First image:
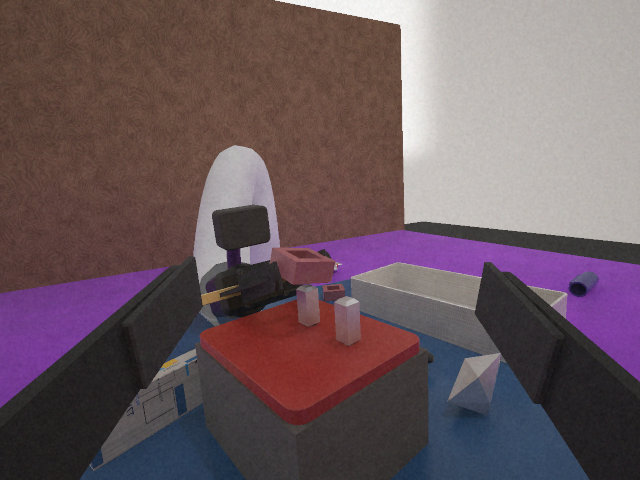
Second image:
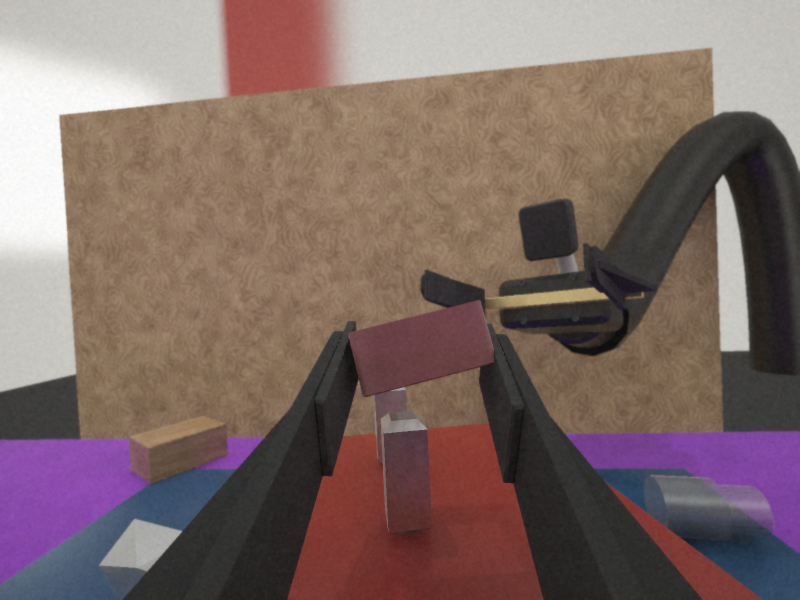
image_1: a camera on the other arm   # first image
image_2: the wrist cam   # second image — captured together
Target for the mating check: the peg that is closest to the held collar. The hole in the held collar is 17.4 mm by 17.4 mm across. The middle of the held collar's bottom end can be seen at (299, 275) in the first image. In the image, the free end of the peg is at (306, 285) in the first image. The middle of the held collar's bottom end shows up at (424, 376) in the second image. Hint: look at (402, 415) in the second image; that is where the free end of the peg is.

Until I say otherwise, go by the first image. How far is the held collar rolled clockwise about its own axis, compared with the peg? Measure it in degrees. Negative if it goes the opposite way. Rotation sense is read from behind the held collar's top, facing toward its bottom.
3

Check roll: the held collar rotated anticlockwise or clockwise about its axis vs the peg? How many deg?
3 deg clockwise

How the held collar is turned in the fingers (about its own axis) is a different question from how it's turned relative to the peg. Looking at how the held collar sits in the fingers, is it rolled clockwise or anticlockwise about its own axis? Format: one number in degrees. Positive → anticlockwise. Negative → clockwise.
5

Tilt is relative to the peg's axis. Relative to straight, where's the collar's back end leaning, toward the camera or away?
It's leaning toward the camera.

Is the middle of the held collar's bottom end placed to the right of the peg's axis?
No

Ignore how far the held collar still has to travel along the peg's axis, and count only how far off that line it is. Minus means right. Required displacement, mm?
-4.0 mm

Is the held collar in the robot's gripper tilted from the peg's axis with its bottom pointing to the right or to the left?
Left

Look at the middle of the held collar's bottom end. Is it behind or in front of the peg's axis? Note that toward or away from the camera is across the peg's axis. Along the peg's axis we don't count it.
In front

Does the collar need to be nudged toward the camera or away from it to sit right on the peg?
Away from it
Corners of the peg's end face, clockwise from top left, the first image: (300, 286), (307, 283), (313, 285), (305, 288)
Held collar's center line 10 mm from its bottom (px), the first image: (302, 260)
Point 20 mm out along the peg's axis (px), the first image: (304, 255)
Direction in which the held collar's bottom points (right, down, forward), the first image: [-0.19, 0.96, 0.19]
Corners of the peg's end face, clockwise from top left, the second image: (388, 412), (413, 410), (416, 418), (391, 420)
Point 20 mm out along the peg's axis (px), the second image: (398, 332)
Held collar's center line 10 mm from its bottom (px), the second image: (414, 336)
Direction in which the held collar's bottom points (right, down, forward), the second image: [0.25, 0.96, -0.12]
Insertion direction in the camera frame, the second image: [0.05, 1.00, 0.02]
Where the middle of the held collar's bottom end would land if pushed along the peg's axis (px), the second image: (426, 411)
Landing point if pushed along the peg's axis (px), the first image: (300, 288)

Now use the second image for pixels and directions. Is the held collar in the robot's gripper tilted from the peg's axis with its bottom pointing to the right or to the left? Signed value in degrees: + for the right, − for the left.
12

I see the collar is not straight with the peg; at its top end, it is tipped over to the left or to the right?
It is tipped to the left.
